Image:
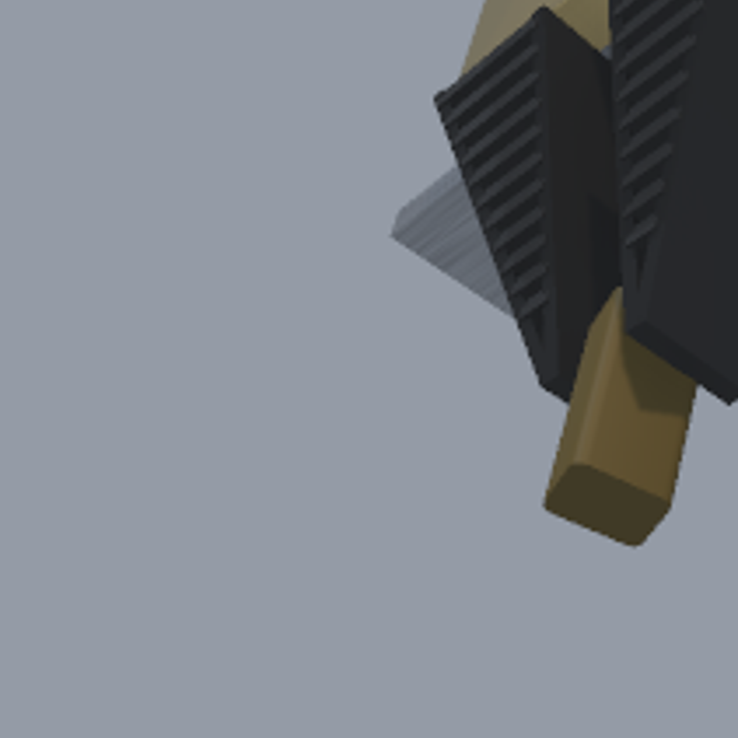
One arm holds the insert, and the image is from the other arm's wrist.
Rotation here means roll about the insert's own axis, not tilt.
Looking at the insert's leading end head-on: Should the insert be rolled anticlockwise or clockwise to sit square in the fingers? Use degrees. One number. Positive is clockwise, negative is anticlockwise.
+14
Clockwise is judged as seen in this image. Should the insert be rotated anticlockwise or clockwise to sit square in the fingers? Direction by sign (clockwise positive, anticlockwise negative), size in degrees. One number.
+14
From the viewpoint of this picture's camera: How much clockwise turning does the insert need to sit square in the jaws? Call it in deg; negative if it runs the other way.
+14
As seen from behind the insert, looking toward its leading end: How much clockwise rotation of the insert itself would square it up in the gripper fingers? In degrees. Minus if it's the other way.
-14
